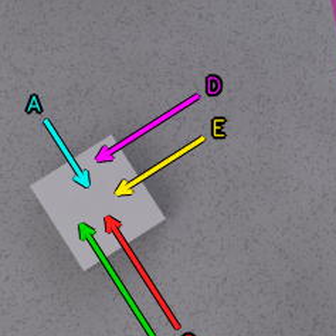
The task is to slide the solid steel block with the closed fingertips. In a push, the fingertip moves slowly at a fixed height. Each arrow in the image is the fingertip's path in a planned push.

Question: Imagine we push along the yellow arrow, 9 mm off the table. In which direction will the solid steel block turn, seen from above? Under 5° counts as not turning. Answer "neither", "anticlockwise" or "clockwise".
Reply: neither
